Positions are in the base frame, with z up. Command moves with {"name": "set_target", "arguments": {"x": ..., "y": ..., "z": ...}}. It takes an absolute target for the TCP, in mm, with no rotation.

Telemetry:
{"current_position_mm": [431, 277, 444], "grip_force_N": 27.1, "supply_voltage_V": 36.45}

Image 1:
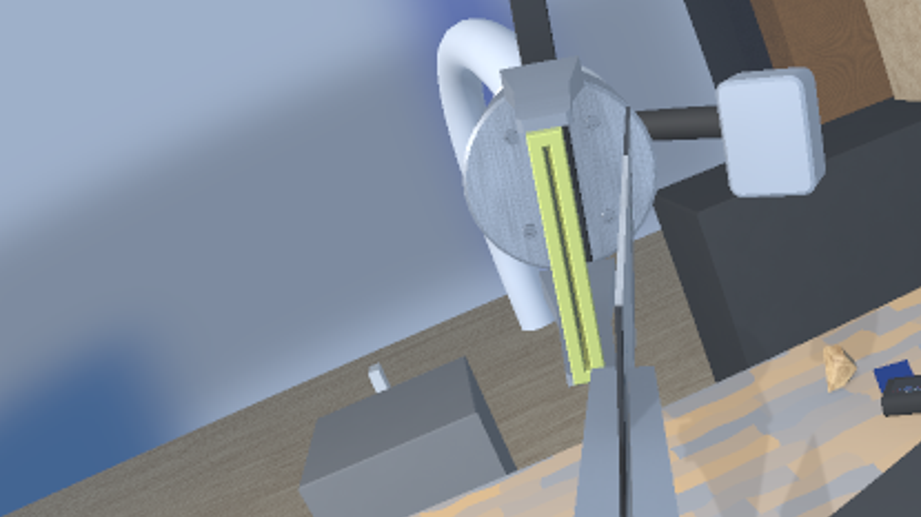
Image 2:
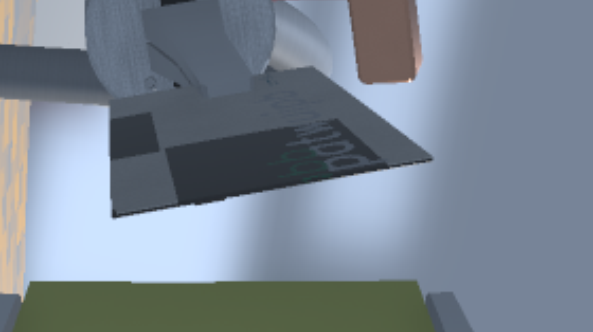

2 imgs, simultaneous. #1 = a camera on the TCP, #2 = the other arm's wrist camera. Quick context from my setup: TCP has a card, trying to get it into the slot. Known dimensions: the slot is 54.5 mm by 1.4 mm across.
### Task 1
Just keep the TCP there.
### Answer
{"name": "set_target", "arguments": {"x": 431, "y": 277, "z": 444}}
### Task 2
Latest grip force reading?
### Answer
27.1 N
